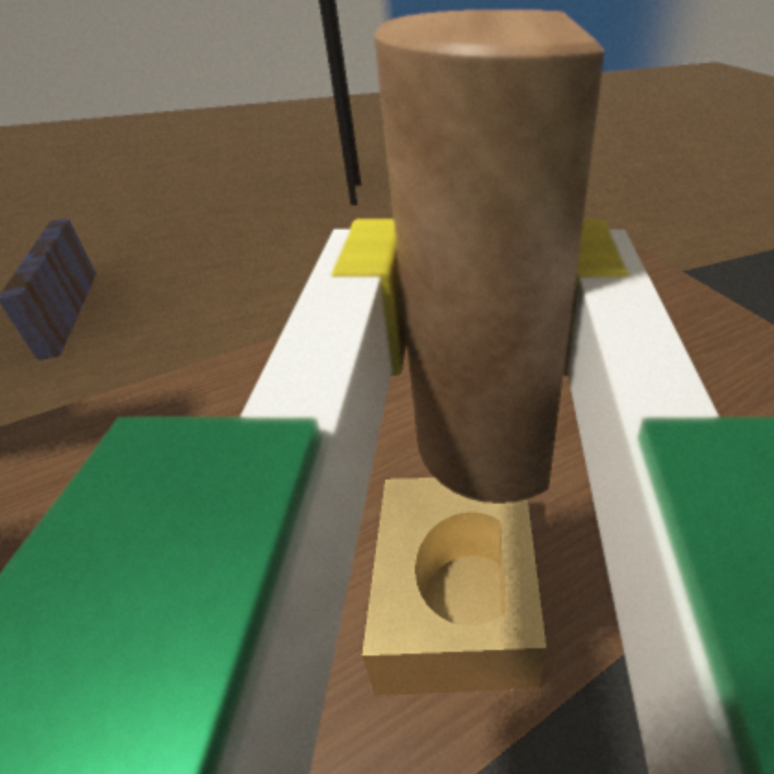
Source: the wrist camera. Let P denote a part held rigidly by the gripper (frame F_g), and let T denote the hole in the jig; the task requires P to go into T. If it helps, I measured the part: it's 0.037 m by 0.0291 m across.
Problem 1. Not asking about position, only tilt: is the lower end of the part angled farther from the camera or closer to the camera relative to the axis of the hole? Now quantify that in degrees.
0 deg

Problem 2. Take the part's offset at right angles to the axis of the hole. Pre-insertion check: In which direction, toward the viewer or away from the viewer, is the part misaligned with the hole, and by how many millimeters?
Toward the viewer, 13.1 mm

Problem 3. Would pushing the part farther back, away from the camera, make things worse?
No

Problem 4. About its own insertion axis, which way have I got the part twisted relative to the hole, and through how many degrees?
Clockwise, through 2 degrees.

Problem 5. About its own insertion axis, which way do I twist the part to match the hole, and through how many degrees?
Counterclockwise, through 2 degrees.

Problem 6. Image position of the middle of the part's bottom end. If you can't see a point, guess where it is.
(496, 433)

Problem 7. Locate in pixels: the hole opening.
(470, 563)

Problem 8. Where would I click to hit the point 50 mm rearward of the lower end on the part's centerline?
(501, 249)

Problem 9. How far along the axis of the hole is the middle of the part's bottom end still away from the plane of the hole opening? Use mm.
85.0 mm

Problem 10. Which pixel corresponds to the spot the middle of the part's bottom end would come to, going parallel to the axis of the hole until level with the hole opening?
(491, 604)

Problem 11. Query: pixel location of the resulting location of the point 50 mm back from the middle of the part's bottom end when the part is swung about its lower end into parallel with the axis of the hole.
(501, 249)
